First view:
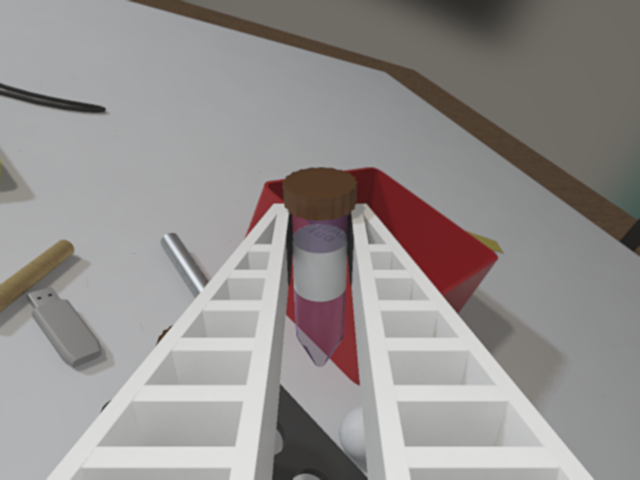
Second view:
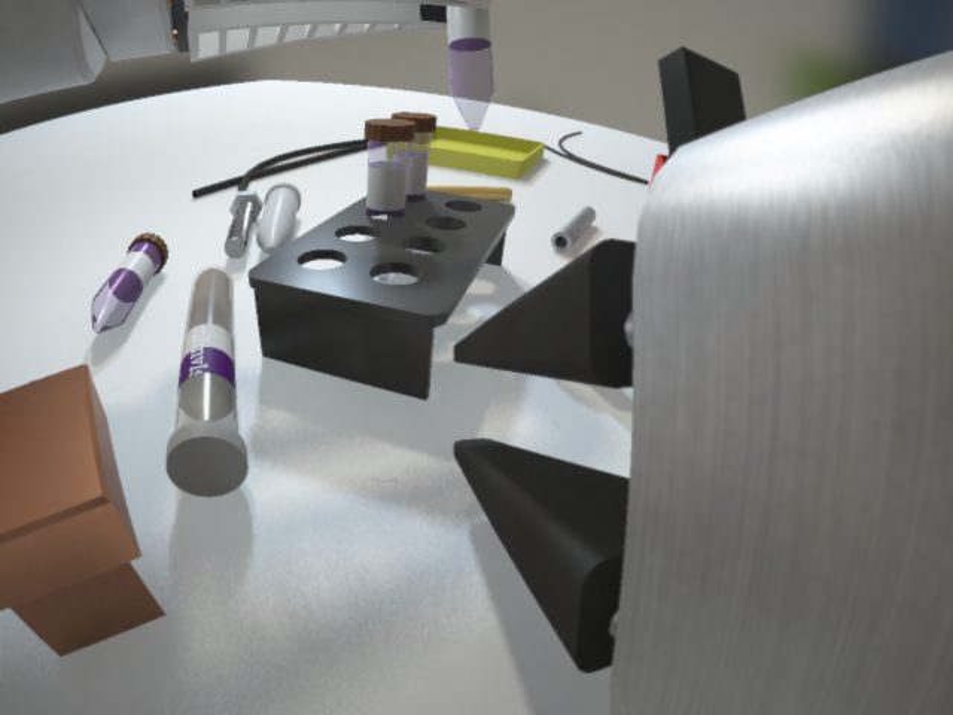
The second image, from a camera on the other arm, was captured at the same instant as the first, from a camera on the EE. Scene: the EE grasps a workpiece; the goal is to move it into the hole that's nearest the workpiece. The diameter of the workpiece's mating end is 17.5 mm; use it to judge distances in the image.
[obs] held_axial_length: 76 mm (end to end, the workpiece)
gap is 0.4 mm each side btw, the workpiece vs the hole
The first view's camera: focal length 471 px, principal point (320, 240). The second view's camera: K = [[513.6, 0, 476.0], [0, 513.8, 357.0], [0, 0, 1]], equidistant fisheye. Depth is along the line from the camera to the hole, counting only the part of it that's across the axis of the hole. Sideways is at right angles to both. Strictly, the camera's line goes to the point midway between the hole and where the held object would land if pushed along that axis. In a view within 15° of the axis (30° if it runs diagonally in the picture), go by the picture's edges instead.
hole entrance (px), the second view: (446, 223)
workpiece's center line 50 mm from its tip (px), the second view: (468, 18)
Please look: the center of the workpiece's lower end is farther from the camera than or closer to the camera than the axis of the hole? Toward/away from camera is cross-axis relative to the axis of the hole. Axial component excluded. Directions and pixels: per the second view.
closer
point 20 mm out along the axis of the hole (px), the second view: (450, 179)
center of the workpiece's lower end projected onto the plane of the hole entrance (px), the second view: (463, 228)
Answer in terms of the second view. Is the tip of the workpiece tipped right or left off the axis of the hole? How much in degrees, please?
right, 9°
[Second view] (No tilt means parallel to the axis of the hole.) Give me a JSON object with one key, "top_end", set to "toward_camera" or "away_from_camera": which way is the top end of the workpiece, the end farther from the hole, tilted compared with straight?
{"top_end": "away_from_camera"}
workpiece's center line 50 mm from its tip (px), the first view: (319, 253)
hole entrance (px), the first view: (265, 434)
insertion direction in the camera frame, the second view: [-0.11, 0.82, 0.56]
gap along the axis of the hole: 43.6 mm
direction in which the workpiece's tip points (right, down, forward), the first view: [0.00, 0.85, 0.53]
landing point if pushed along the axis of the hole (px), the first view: (282, 428)
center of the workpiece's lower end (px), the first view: (319, 362)
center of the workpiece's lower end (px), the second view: (474, 129)
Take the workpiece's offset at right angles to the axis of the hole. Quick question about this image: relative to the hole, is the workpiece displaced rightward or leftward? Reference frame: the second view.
It's displaced rightward.
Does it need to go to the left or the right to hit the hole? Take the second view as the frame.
left
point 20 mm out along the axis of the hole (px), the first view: (280, 405)
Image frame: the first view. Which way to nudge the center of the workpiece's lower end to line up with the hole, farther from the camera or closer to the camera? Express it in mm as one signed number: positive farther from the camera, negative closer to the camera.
-7.2
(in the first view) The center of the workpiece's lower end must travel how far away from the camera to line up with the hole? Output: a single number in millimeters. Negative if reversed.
-7.2
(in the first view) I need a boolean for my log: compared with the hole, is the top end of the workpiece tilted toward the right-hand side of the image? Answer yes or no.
no
